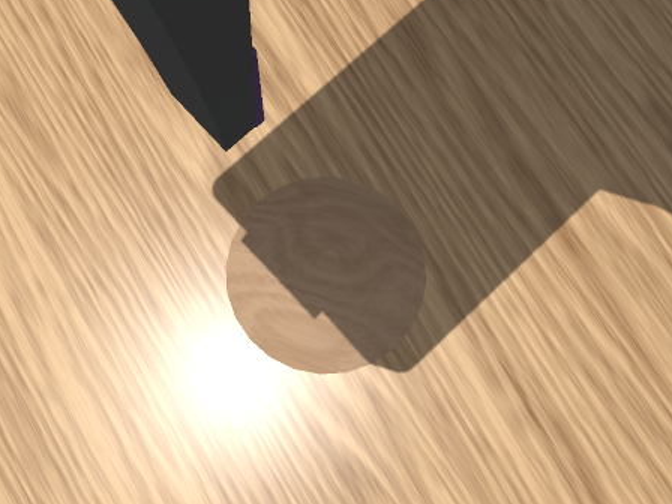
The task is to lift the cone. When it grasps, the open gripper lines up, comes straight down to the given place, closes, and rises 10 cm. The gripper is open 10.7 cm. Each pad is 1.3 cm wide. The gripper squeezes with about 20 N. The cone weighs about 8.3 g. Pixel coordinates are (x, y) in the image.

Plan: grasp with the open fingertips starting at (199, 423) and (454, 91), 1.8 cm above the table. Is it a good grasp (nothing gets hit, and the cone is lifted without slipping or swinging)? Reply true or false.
false
